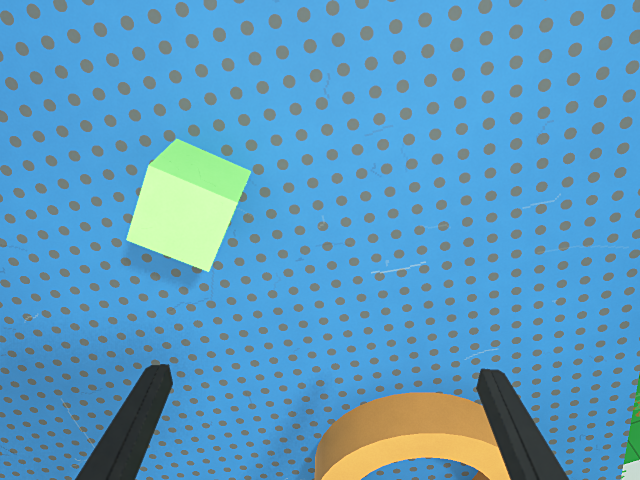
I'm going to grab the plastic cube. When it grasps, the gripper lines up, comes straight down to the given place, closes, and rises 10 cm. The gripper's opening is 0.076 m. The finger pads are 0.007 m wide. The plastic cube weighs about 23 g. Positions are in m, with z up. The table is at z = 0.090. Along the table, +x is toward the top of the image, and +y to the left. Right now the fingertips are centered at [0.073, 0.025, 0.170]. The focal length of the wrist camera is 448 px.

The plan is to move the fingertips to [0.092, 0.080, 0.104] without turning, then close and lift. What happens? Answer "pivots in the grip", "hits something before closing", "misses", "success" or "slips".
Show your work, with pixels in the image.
Open fingertips: [69, 197] and [279, 199]
Their height above the table: 0.014 m
Way in: clear.
The fingers overlap it by 0.016 m from their tips.
Width at the pads: 0.033 m
Once gripped, the pads press on it about 20° from head-on.
Weight: about 23 g
Center of mass: [192, 203], 0.002 m horizontally from the middle of where it's gripped
The pads can hold that.
Answer: success

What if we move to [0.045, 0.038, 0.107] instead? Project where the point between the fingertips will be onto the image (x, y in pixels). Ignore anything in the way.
[293, 309]

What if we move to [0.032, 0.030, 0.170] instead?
[306, 478]

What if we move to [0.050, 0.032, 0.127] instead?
[306, 333]

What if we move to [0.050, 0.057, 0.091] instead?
[250, 276]

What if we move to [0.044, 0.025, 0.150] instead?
[324, 395]

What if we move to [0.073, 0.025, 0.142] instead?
[324, 307]

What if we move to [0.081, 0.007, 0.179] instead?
[406, 382]

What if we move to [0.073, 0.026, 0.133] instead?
[322, 289]
